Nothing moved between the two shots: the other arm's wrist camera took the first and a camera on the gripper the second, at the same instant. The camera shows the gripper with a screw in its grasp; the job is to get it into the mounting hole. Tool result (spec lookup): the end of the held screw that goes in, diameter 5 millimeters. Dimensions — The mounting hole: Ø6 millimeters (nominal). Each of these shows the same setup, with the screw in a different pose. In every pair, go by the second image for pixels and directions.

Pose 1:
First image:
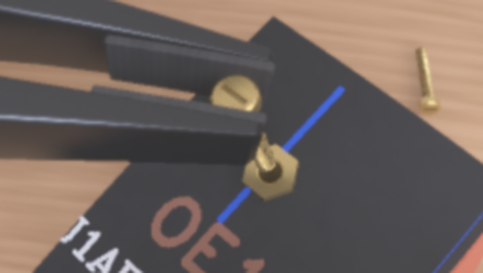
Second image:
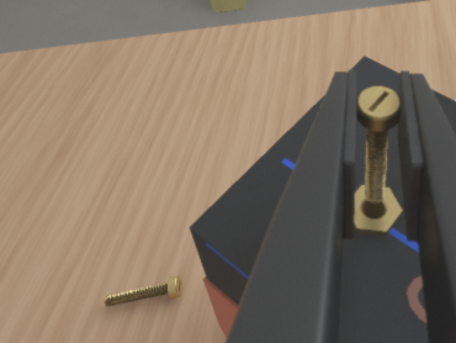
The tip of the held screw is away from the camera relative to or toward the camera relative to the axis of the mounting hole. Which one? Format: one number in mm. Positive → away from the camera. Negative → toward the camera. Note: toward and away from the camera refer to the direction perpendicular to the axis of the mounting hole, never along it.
0
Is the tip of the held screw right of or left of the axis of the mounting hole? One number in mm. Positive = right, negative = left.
0
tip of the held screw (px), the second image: (374, 195)
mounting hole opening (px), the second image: (373, 207)
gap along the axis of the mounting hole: 6 mm

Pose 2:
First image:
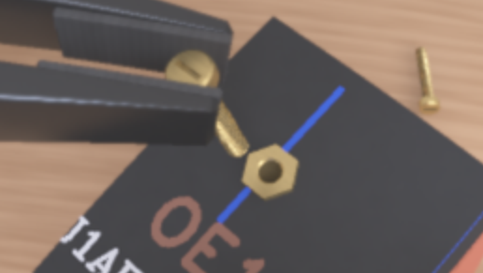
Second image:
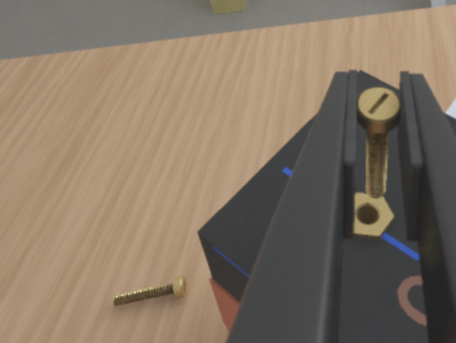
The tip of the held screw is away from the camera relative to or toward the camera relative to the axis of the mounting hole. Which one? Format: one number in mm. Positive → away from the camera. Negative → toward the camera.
-4
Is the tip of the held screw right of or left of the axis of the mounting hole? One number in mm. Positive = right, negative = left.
2
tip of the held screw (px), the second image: (375, 190)
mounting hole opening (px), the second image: (367, 213)
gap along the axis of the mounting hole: 17 mm

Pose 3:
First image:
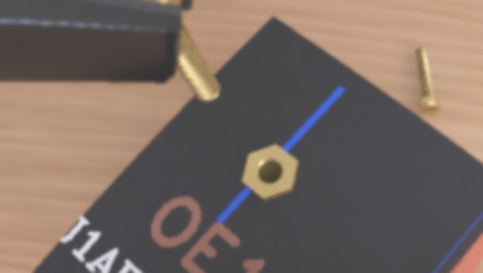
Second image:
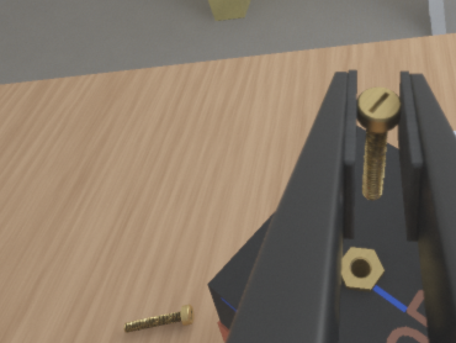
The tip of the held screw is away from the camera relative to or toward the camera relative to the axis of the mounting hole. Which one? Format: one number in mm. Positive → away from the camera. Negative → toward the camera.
-3
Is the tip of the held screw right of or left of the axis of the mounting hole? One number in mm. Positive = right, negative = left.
2
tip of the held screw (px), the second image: (372, 192)
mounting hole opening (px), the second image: (360, 267)
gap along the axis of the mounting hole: 46 mm

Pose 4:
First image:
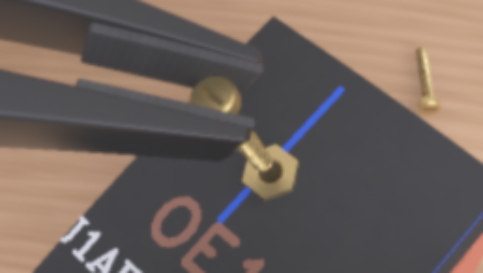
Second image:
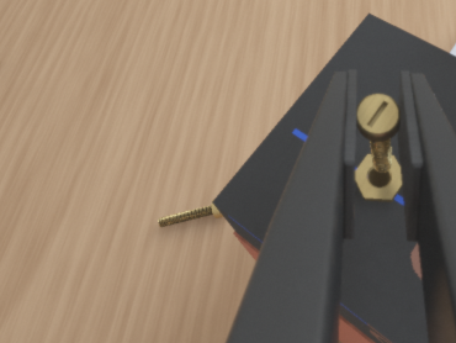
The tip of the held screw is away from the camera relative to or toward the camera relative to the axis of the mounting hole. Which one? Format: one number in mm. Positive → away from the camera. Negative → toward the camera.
0
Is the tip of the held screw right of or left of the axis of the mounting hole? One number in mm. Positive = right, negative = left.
1
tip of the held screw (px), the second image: (382, 163)
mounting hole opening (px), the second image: (379, 176)
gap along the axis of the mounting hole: 8 mm

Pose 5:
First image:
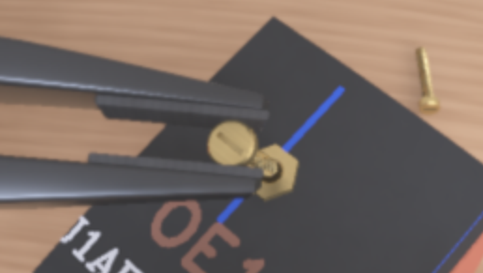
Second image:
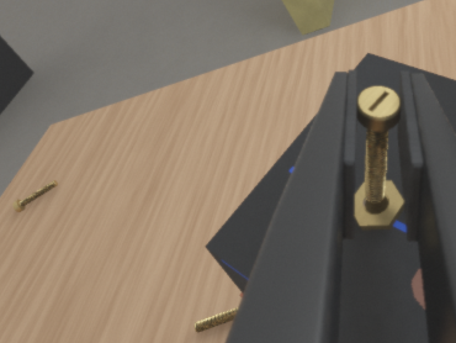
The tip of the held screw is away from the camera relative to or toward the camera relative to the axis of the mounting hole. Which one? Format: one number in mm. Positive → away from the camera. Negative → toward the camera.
0
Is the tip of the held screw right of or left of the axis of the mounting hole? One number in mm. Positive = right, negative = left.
0
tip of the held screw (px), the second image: (374, 195)
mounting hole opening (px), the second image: (376, 202)
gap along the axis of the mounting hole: 3 mm

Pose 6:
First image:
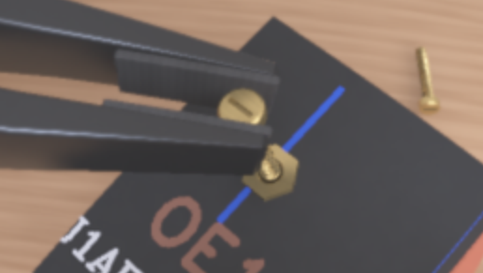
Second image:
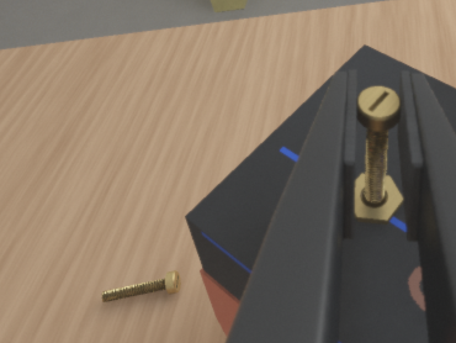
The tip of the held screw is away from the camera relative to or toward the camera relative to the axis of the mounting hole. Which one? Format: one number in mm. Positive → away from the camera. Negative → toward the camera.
0
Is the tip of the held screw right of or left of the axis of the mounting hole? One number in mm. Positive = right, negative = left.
0
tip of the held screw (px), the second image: (374, 195)
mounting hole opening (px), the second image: (374, 195)
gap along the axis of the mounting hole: 0 mm
